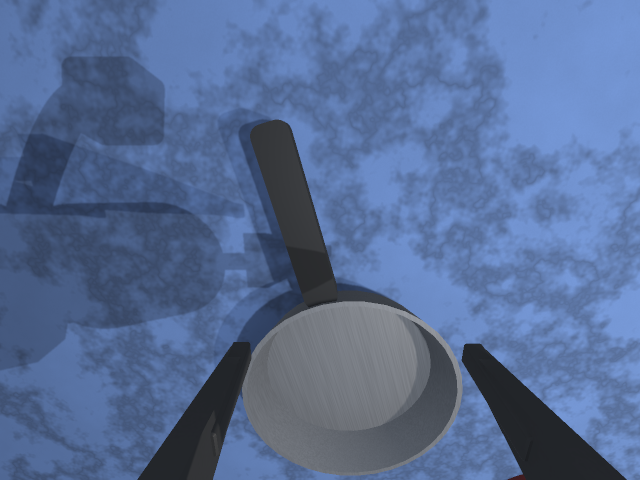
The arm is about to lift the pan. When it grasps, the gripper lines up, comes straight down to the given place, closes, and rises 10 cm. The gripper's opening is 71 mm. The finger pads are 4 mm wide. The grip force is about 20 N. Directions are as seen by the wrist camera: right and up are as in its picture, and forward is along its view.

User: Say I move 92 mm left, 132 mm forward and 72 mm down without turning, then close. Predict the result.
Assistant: It swings in the fingers, since they grip too far from its center of mass.

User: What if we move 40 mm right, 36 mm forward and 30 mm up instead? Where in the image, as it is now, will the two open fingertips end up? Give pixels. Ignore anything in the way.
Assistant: (356, 255) and (513, 255)

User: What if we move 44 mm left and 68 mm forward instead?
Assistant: (199, 306) and (325, 307)

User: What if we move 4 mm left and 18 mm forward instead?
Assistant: (251, 334) and (430, 335)

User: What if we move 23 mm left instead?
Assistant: (184, 350) and (394, 352)

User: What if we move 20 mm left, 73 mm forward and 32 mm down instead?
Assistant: (244, 360) and (367, 361)

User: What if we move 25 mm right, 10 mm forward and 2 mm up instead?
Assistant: (325, 334) and (519, 336)

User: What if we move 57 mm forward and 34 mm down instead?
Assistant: (275, 376) and (411, 378)

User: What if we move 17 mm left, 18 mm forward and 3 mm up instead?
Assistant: (218, 326) and (396, 327)
